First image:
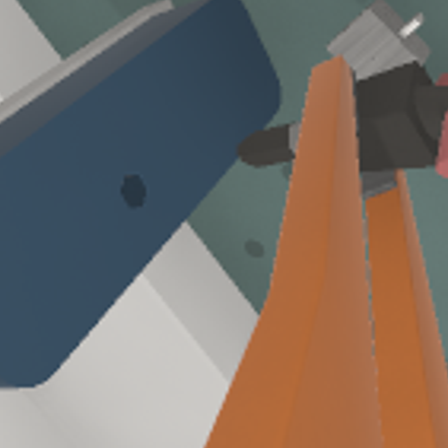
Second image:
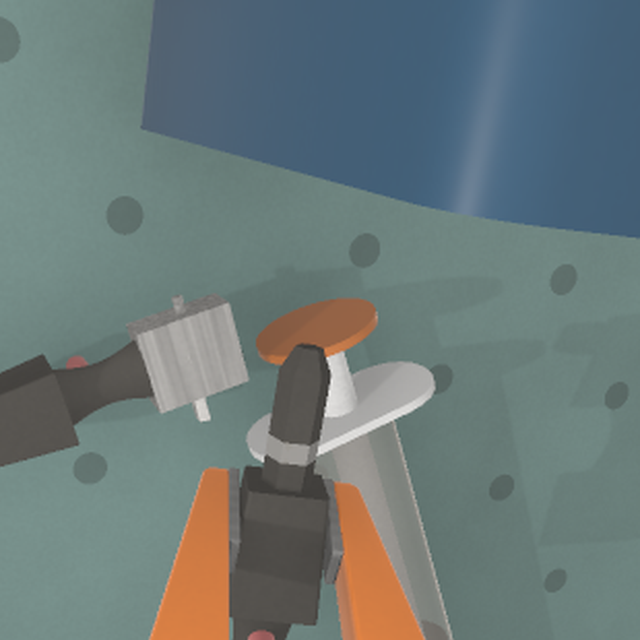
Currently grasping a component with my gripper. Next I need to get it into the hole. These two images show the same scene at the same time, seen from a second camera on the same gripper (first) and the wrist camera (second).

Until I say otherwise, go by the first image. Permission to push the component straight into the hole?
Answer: Not yet. Roll the component 17° clockwise, as seen from its tail end. Move the component 2.6 mm toward the bottom of the picture and 5.2 mm nearer to the camera. Then slide it straight in.
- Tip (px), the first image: (242, 152)
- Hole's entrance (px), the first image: (134, 190)
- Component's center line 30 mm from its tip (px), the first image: (411, 116)
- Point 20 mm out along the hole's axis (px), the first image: (229, 171)
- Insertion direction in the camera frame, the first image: [-0.85, 0.21, 0.49]
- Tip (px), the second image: (309, 346)
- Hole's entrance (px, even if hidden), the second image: (363, 175)
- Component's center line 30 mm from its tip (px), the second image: (268, 582)
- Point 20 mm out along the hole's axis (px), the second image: (328, 367)
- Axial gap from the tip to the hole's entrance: 19.2 mm
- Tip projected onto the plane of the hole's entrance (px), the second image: (340, 169)
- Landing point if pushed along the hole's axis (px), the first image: (152, 171)
